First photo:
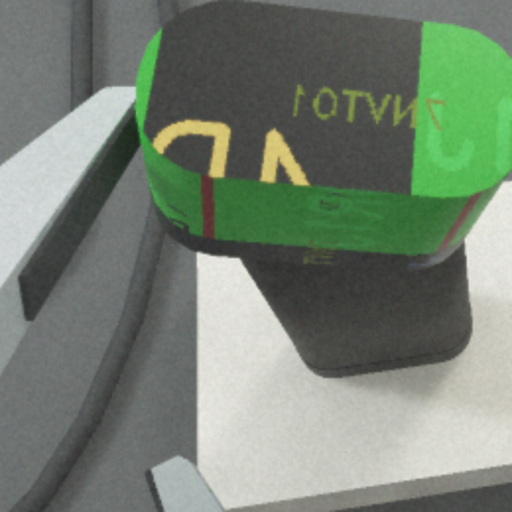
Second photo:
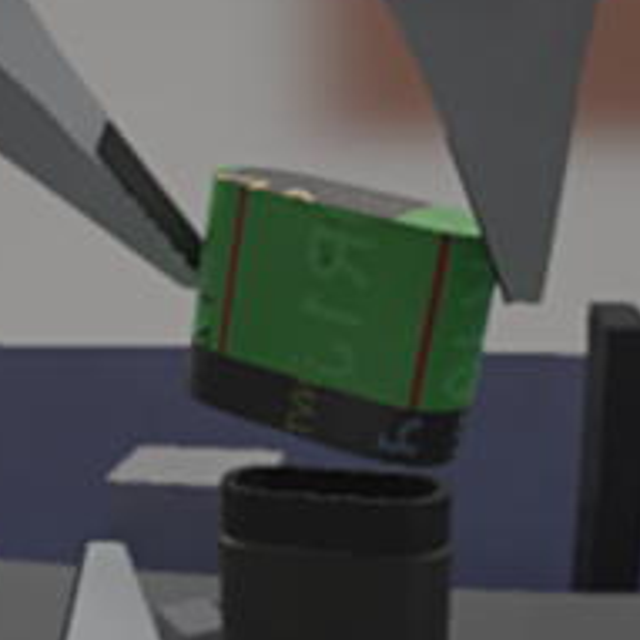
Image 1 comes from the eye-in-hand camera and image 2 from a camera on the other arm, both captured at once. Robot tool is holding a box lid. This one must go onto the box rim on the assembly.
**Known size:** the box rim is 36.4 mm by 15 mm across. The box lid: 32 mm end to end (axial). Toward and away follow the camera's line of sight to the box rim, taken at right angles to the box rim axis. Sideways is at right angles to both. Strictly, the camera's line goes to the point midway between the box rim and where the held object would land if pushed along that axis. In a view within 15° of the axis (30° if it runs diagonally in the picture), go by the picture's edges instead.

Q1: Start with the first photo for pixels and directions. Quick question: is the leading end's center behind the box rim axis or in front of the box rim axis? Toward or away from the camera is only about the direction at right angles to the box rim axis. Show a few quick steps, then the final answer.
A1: The first photo: leading end at (317, 187), box rim at (325, 150)
The second photo: leading end at (319, 415), box rim at (335, 482)
Let g be the gap along the axis, d the offset away from the first photo's camera, and s the offset to the right in the first photo
s ≈ -2.6 mm
In the first photo it looks -4.0 mm out along the axis: 0.4 g + 0.92 d + 0.02 s = -4.0
In the second photo it looks 9.4 mm out along the axis: 0.95 g + 0.31 d + 0.01 s = 9.4
Solving: g = 13.2 mm, d = -10.0 mm
Answer: In front

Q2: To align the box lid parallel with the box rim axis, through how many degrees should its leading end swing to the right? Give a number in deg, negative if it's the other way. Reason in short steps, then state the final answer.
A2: Leading end at (317, 187)
30 mm back along its center line: (337, 101)
If it were straight, that would be at (279, 87)
The difference has a component of 49.7 px to the right
At about 9.63 px/mm, that's 49.7 / 9.63 = 5.2 mm
Its tail end leans asin(5.2 / 30) = 10° that way, so its leading end points to the left
Answer: 10

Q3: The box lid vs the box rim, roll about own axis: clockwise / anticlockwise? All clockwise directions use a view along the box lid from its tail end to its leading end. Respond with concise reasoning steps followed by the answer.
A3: Across its leading end, its midline runs from (153, 172) to (474, 201)
Matched to the box rim, that would run from (150, 199) to (473, 176)
So it's rolled about 10° clockwise
Answer: Clockwise

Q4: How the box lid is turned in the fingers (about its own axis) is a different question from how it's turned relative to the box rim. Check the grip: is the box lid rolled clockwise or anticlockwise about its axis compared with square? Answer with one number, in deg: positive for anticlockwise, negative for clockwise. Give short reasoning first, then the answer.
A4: Across its leading end, its midline runs from (153, 172) to (474, 201)
Square in the fingers, that would run from (153, 173) to (474, 200)
So it's rolled about 0°
Answer: 0

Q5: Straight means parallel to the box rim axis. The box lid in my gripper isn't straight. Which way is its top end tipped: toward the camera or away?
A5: Toward the camera.

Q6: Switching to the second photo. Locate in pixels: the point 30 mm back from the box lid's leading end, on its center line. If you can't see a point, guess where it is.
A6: (355, 208)

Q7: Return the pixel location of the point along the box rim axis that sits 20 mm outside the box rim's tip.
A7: (334, 354)

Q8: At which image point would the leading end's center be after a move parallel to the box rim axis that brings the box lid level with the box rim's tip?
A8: (320, 504)

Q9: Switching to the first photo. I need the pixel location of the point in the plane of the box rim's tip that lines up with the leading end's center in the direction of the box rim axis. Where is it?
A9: (330, 221)

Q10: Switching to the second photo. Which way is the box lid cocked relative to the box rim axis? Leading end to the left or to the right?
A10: Left

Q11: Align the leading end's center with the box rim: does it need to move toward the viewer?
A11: No

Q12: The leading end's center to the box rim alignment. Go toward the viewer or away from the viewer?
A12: Away
